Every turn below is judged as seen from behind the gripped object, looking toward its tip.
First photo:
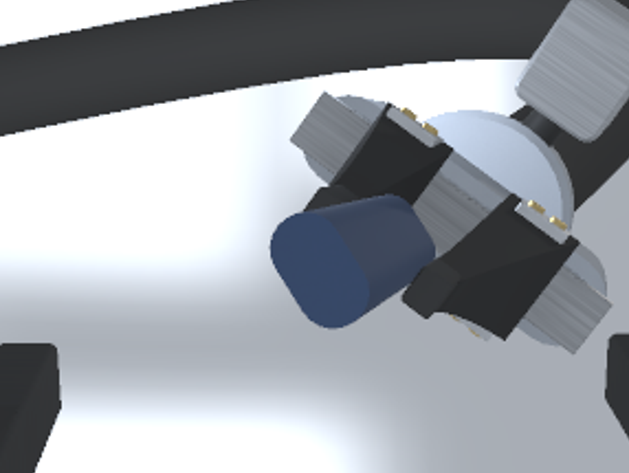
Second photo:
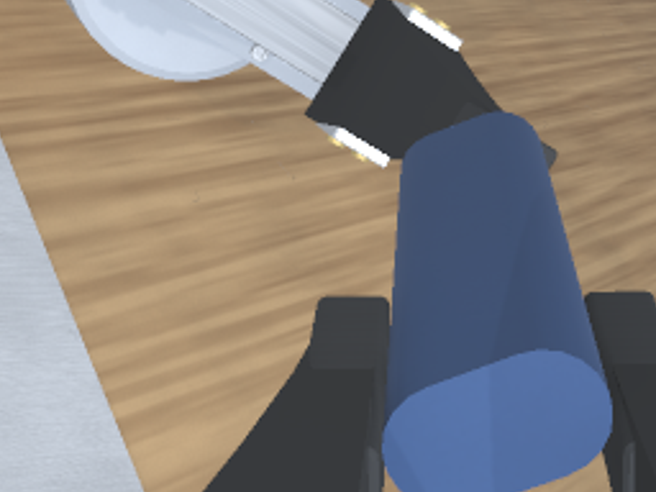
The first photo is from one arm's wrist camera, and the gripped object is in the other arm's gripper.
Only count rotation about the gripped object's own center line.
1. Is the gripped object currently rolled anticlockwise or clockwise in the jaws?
Anticlockwise
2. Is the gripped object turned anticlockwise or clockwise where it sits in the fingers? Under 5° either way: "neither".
Anticlockwise
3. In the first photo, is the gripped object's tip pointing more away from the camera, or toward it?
Toward
